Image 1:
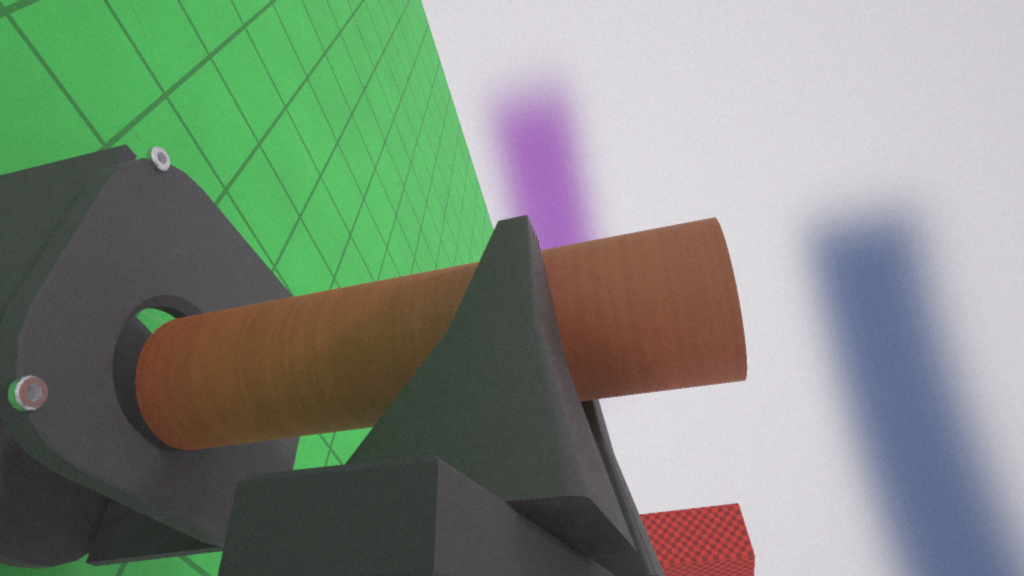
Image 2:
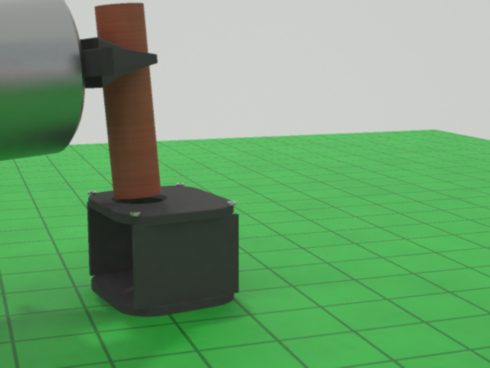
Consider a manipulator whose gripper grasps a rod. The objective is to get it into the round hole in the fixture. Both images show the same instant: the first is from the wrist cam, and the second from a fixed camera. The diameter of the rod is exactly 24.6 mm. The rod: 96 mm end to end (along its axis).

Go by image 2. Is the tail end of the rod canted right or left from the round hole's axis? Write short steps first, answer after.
Tip at (137, 194)
50 mm back along its center line: (128, 97)
If it were straight, that would be at (135, 97)
The difference has a component of 7.2 px left
At about 1.99 px/mm, that's 7.2 / 1.99 = 3.6 mm
Its tail end leans asin(3.6 / 50) = 4° that way, so its tip points right
=> Left
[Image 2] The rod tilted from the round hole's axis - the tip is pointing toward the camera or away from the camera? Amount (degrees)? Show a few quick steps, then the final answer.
If it were straight, the rod would be seen about 79° from end-on
It's seen about 81° from end-on
Its tail end leans 81 - 79 = 2° away from the camera, so its tip points toward the camera
=> 2° toward
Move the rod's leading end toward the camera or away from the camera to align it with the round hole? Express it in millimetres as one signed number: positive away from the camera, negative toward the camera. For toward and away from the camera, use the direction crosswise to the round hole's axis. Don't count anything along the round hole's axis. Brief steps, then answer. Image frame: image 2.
Image 2: tip at (137, 194), round hole at (139, 198)
Image 1: tip at (192, 382), round hole at (177, 371)
Let g be the gap along the axis, d the offset away from image 2's camera, and s the offset to the right in image 2
s ≈ -1.0 mm
In image 2 it looks 2.0 mm out along the axis: 0.98 g + 0.19 d = 2.0
In image 1 it looks 2.5 mm across the axis (down is positive): -0.86 d - 0.5 s = 2.5
Solving: g = 2.5 mm, d = -2.3 mm
=> +2.3
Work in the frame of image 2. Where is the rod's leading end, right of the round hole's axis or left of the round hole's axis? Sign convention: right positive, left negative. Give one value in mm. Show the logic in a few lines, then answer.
Tip at (137, 194), round hole at (139, 198)
Gap along the axis ≈ 2.5 mm
Pushed straight in, it lands at (137, 199)
Its miss has a component of 2.0 px left
Scale that way ≈ 1.94 px/mm
Offset = 2.0 / 1.94 = 1.0 mm
=> -1.0
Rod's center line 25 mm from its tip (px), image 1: (309, 363)
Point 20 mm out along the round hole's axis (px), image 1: (274, 354)
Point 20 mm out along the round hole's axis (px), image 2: (138, 160)
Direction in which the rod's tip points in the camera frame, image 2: [0.08, 0.99, 0.15]
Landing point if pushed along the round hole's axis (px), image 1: (180, 384)
